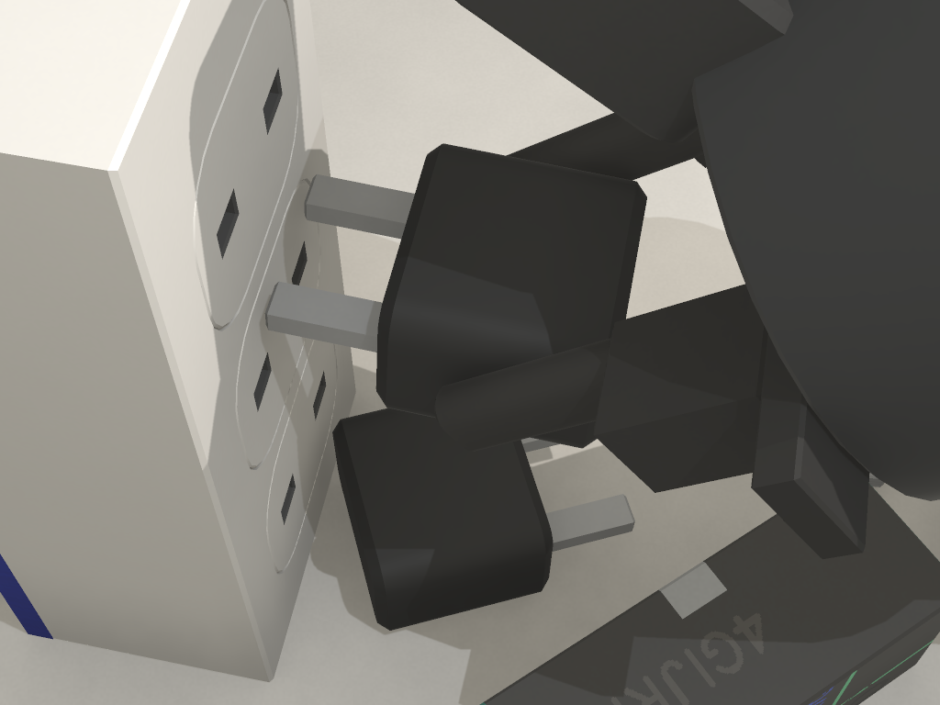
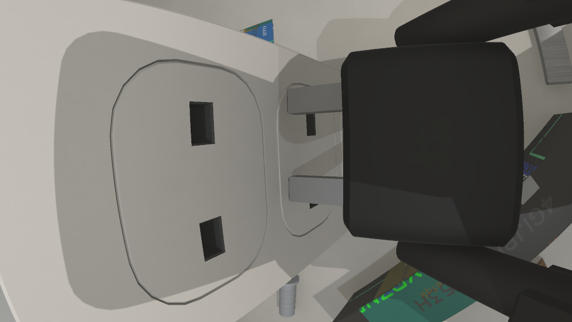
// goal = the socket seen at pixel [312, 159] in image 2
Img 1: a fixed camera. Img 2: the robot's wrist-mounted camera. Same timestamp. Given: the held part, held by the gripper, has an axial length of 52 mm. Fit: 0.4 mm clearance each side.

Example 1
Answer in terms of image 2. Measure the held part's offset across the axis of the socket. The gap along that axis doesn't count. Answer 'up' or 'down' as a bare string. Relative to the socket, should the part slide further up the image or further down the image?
down
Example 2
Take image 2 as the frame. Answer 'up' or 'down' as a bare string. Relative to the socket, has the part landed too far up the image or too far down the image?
up
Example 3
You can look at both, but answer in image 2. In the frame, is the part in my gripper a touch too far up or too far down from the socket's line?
up
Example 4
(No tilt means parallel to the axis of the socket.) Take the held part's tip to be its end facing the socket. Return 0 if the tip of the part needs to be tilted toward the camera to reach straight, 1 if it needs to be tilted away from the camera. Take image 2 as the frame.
1
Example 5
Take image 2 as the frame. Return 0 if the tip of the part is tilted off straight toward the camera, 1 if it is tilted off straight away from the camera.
0
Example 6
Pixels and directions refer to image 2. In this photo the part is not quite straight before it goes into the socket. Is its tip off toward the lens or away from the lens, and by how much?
Toward the lens, 3°
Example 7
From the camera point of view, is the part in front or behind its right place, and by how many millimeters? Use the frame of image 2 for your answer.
In front, 14.3 mm
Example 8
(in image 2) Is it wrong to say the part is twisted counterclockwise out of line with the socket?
Yes
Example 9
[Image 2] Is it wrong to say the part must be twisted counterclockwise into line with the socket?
No
